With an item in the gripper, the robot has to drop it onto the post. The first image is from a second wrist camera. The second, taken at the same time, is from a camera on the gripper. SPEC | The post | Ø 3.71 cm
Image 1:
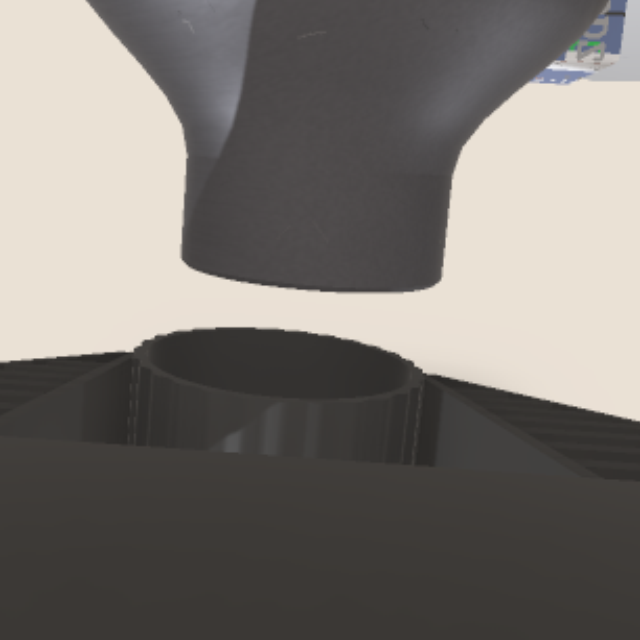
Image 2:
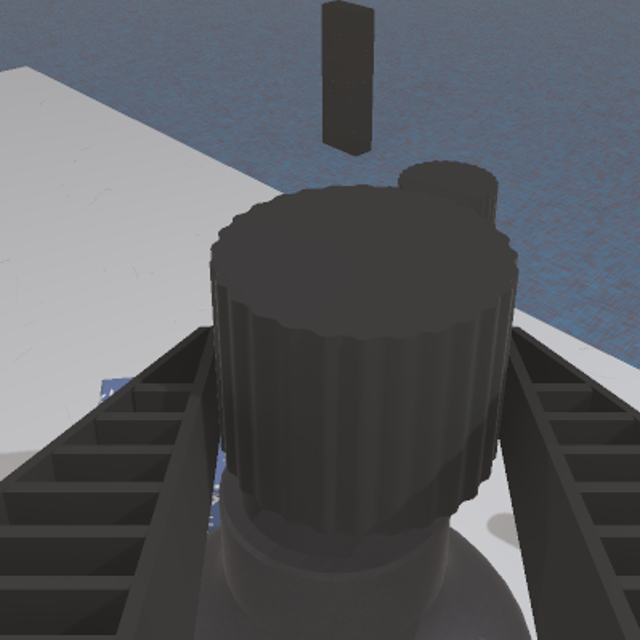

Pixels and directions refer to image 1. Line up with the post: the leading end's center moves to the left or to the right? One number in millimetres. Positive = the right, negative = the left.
3.3
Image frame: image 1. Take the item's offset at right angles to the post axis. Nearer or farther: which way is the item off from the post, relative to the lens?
Nearer
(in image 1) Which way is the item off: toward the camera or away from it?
Toward the camera, 2.6 mm.
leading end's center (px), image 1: (279, 359)
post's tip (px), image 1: (310, 270)
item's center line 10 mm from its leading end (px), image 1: (273, 426)
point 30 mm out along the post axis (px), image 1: (293, 468)
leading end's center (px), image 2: (358, 430)
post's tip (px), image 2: (335, 481)
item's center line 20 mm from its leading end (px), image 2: (361, 319)
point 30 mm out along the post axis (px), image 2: (336, 325)
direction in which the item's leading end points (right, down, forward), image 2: [-0.01, 0.89, 0.45]
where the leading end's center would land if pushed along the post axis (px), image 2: (357, 493)
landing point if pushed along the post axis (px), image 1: (286, 271)
